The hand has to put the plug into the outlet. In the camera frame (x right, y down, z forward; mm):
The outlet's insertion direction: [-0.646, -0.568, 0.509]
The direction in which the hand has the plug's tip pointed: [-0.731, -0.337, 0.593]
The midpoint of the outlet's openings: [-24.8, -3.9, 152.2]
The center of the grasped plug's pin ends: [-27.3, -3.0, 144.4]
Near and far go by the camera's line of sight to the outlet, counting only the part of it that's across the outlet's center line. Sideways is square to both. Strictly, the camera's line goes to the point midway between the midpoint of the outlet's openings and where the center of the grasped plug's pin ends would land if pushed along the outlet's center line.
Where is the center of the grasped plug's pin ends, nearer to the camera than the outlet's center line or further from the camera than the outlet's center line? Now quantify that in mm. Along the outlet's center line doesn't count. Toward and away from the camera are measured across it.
Nearer, 7 mm
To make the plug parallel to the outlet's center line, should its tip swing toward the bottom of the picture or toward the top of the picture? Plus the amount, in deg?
Up, 12 degrees
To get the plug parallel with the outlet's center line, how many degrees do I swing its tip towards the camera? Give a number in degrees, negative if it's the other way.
+9
